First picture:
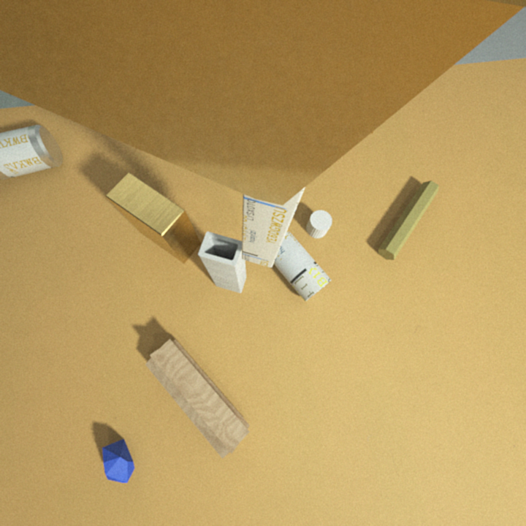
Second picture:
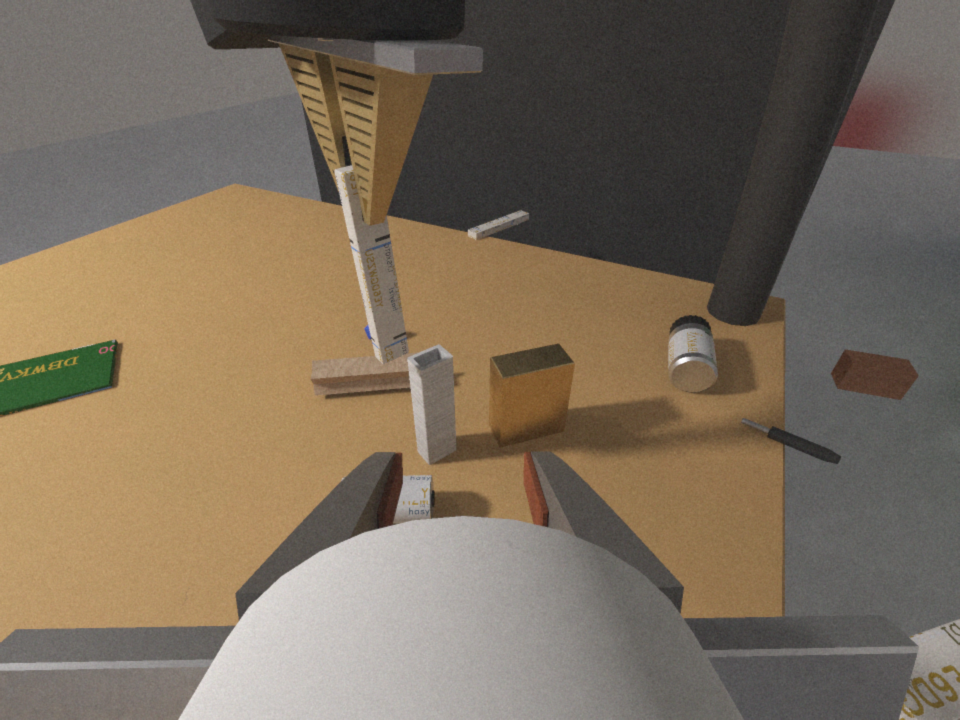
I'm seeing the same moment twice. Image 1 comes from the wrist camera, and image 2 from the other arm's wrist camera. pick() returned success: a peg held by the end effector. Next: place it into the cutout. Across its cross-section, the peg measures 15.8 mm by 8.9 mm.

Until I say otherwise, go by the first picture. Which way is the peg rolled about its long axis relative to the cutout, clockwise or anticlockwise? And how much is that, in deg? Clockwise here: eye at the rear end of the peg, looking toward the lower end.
1° anticlockwise
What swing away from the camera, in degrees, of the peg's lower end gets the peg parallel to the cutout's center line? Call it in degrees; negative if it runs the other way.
-1
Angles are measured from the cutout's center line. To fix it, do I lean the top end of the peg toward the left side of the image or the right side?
Left side
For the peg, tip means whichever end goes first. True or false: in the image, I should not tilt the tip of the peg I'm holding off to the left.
True
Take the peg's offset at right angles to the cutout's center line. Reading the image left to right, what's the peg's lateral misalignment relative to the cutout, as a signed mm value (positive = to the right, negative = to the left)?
+19.1 mm
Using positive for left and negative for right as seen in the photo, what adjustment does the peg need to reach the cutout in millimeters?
+19.1 mm
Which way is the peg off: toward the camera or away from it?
Toward the camera, 10.3 mm.
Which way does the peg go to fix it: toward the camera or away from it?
Away from the camera, 10.3 mm.
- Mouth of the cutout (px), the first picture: [221, 248]
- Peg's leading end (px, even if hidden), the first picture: [258, 255]
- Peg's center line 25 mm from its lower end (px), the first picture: [262, 237]
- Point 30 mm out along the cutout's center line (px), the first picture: [214, 225]
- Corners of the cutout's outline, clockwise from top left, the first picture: [209, 236], [238, 244], [233, 261], [203, 252]
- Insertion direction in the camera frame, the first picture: [-0.04, 0.29, 0.96]
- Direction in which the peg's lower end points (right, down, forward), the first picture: [-0.08, 0.27, 0.96]
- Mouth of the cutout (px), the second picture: [430, 357]
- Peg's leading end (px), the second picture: [392, 355]
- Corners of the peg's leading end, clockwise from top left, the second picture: [376, 357], [400, 346], [408, 352], [383, 364]
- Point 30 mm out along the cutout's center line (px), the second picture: [426, 311]
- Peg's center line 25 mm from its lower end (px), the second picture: [384, 315]
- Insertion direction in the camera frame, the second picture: [0.00, 0.79, 0.61]
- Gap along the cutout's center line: 10.5 mm
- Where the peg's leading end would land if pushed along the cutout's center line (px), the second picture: [394, 370]
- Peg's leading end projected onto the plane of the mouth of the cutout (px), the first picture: [258, 261]
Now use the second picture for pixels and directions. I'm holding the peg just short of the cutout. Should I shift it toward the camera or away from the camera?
I should shift it away from the camera.
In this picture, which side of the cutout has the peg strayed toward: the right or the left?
It has strayed toward the left.
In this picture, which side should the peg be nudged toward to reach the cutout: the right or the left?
It should be nudged toward the right.
